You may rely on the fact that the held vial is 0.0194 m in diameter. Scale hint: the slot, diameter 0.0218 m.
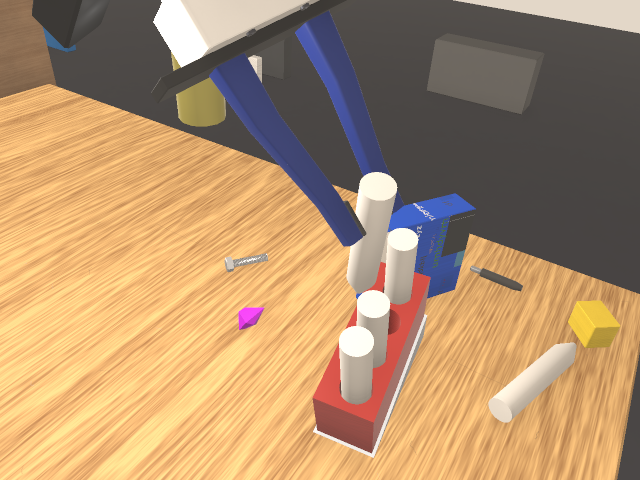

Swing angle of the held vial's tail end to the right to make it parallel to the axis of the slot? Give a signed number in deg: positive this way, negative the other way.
-5

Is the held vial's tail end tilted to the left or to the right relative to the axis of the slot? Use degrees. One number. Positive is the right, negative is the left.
5

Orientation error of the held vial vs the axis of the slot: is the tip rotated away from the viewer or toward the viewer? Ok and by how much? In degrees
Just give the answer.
Away, 5°

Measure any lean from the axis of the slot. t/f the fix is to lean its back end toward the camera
false

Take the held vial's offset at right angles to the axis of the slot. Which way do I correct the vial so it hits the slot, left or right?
right

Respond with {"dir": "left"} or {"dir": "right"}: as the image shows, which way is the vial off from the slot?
{"dir": "left"}

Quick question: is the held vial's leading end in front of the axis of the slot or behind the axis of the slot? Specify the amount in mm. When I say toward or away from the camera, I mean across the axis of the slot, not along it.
Behind, 7 mm
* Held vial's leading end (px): [359, 290]
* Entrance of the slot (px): [385, 321]
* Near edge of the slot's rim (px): [384, 334]
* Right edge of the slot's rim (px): [400, 322]
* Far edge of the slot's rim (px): [385, 308]
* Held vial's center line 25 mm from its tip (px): [362, 270]
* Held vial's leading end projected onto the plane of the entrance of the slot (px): [358, 310]
